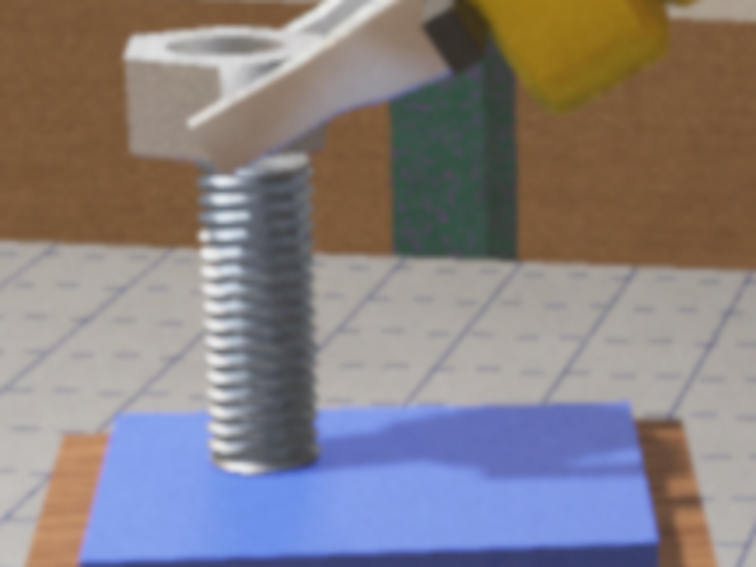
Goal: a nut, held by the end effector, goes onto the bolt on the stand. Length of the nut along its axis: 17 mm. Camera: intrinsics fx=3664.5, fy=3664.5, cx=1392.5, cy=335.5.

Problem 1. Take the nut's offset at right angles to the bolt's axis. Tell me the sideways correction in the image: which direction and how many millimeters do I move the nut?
Right, 3.9 mm
